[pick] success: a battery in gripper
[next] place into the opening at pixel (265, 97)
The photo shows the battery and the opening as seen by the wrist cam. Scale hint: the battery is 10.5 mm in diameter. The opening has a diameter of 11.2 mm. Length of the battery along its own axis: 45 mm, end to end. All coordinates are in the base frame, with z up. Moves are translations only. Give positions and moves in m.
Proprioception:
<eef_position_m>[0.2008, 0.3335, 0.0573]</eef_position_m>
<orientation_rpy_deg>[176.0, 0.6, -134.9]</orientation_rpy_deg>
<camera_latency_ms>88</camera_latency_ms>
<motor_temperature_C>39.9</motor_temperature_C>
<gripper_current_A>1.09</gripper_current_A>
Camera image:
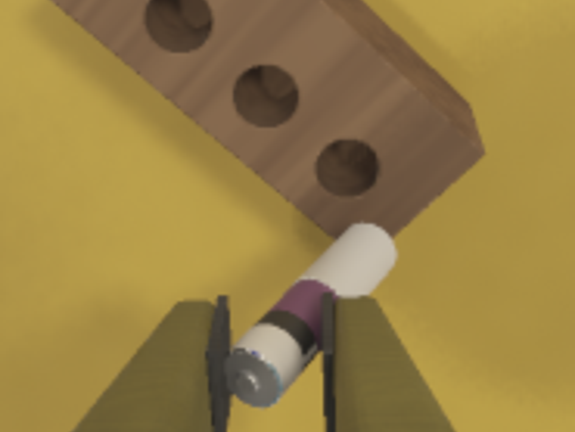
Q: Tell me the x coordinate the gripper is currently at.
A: 0.2008 m

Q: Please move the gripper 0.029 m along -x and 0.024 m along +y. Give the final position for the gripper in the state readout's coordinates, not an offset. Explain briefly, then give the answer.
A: Now at [0.2008, 0.3335, 0.0573]
Move by [-0.0290, 0.0240, 0.0000]
x: 0.2008 - 0.0290 = 0.1718
y: 0.3335 + 0.0240 = 0.3575
z: 0.0573 + 0.0000 = 0.0573
Answer: [0.1718, 0.3575, 0.0573]
